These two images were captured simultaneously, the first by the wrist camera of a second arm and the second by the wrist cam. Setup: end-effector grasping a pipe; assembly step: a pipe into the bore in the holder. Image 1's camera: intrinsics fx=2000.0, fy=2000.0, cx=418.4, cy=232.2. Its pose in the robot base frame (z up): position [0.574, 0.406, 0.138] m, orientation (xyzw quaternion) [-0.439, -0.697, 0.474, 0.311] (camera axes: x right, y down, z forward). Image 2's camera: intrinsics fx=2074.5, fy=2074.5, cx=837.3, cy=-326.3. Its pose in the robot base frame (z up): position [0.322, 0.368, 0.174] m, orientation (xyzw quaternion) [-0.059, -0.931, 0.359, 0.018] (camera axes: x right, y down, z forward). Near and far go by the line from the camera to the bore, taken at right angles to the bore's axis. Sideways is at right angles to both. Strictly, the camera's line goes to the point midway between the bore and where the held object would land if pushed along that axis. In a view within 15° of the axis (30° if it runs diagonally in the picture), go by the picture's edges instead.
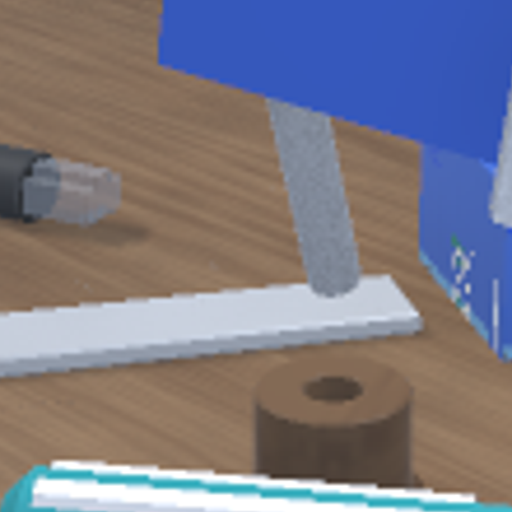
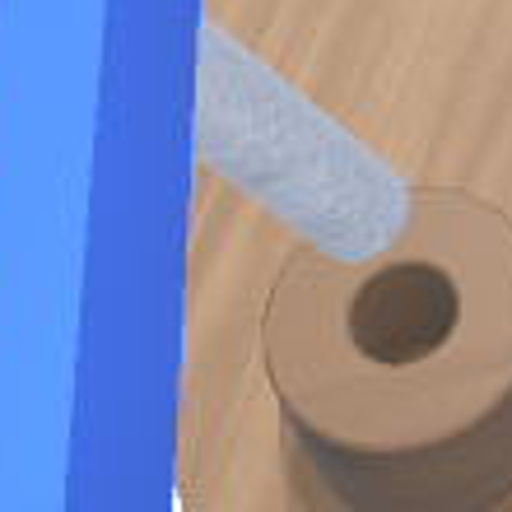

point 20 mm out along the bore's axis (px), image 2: (357, 188)
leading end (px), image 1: (335, 278)
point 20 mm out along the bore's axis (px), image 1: (333, 254)
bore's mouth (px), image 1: (333, 387)
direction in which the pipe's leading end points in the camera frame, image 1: [0.14, 0.76, 0.63]
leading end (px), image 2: (364, 214)
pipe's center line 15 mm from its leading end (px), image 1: (316, 193)
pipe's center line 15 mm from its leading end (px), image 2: (249, 125)
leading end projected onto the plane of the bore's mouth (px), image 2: (401, 313)
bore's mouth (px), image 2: (402, 311)

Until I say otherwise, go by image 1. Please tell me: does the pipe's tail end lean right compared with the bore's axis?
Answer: no

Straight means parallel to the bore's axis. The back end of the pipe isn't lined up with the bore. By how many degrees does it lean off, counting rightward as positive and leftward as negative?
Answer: -9.5°

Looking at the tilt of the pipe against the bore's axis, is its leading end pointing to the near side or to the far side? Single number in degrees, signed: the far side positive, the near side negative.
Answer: 18.5

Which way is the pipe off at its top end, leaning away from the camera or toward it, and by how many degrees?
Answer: Toward the camera, 18.5°
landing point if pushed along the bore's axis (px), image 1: (334, 388)
